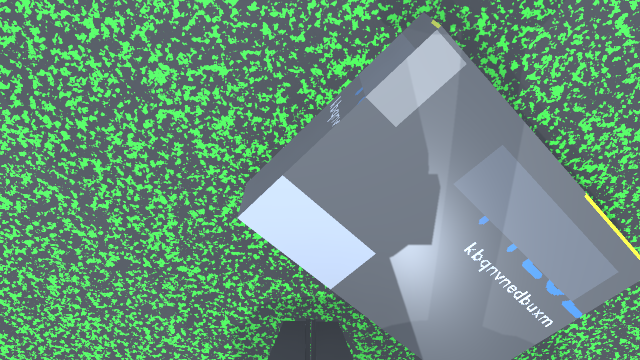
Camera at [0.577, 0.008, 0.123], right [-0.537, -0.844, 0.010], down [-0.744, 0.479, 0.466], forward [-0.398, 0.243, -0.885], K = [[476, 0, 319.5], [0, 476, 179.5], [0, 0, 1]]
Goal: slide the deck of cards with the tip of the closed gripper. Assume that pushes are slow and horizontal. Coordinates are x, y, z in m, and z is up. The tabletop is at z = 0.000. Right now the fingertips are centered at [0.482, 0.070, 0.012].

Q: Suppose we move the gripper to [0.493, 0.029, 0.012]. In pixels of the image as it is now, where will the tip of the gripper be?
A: [410, 255]

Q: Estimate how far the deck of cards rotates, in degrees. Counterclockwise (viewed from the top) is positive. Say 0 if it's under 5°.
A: 0

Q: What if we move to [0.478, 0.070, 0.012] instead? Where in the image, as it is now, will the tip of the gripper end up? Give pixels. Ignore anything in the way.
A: [316, 343]

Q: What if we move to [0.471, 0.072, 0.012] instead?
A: [323, 357]
